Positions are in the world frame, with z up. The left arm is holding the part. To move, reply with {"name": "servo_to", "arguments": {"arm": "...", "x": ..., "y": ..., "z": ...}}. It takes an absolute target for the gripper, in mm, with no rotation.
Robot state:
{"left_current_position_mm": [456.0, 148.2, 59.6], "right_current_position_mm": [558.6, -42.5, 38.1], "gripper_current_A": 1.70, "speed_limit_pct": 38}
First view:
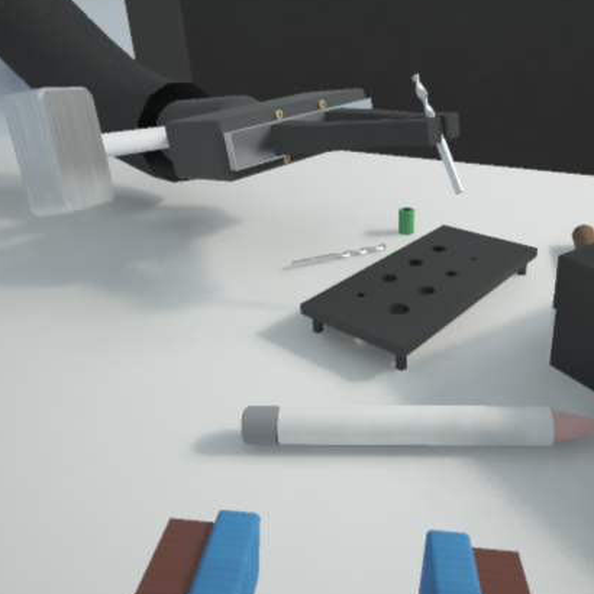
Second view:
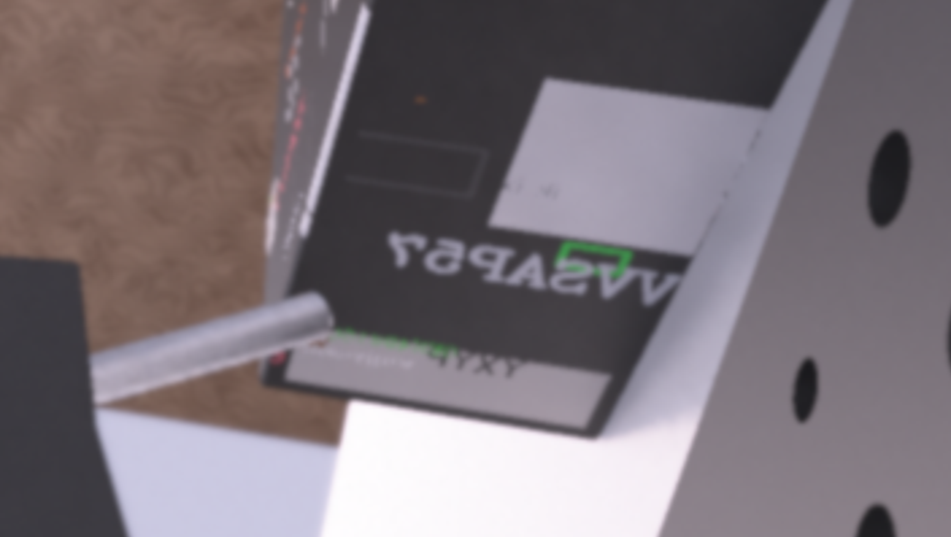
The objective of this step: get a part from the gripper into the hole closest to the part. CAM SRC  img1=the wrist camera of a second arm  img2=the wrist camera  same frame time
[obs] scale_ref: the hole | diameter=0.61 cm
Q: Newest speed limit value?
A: 38%
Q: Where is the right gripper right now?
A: [558.6, -42.5, 38.1]
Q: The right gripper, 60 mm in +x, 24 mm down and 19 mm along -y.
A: {"name": "servo_to", "arguments": {"arm": "right", "x": 618.6, "y": -61.5, "z": 14.1}}
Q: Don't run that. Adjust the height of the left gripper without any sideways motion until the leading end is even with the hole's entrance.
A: {"name": "servo_to", "arguments": {"arm": "left", "x": 456.0, "y": 148.2, "z": 16.9}}
